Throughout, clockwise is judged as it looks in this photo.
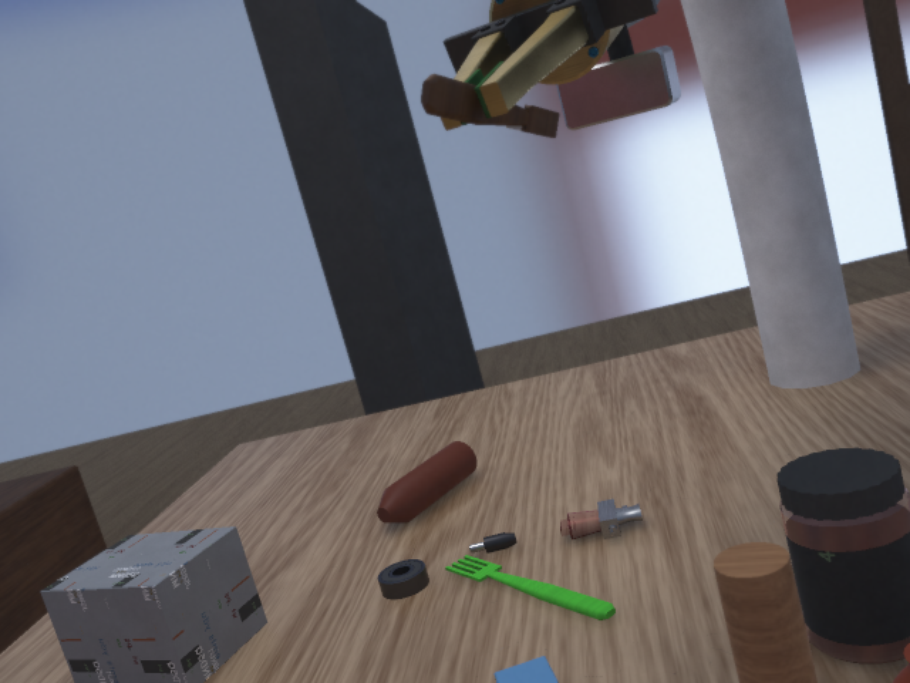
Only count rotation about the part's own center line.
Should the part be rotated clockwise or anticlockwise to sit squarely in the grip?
Anticlockwise
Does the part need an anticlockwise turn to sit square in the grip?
Yes
